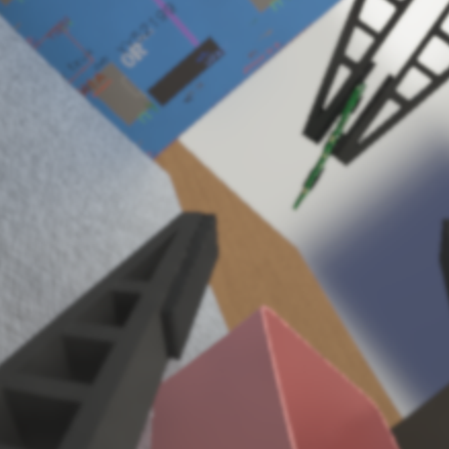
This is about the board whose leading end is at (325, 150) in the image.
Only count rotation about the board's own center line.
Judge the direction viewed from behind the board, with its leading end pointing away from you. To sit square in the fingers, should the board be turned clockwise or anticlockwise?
Anticlockwise
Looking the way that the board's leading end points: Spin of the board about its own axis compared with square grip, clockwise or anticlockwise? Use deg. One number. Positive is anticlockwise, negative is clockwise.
-7
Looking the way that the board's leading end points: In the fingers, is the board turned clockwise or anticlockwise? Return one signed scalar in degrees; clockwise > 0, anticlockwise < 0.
7
